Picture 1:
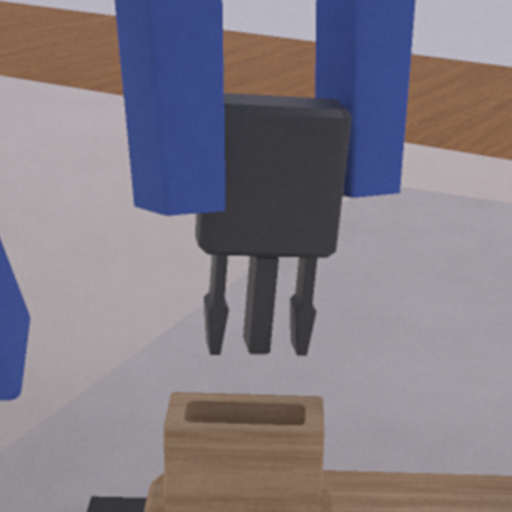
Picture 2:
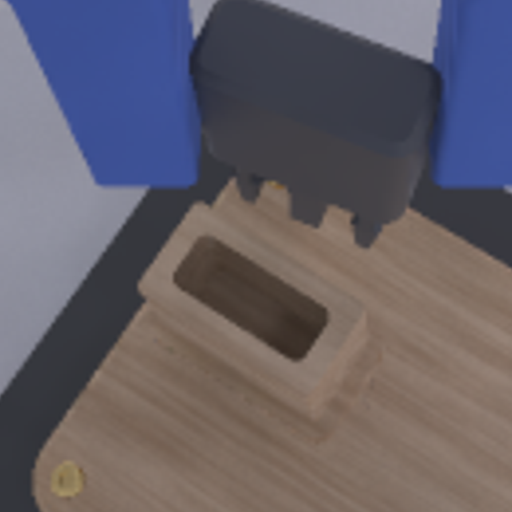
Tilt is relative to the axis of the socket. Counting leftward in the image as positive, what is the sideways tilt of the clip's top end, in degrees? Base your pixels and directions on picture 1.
-4°
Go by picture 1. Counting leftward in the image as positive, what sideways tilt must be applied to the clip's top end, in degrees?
4°
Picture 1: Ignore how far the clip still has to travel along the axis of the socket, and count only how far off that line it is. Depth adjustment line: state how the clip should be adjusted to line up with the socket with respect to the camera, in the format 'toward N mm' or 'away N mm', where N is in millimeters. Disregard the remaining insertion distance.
toward 12 mm
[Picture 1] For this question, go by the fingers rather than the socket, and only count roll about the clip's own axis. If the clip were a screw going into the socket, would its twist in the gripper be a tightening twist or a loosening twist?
It would be a tightening twist of 22 degrees.
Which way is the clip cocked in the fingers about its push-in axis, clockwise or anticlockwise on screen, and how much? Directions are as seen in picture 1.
clockwise, 22°
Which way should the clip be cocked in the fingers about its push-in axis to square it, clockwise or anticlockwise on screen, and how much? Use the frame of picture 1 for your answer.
anticlockwise, 22°
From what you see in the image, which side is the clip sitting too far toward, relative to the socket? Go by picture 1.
The right
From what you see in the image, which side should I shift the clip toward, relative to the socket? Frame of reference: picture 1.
The left
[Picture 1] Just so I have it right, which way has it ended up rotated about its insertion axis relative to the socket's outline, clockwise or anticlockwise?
Anticlockwise
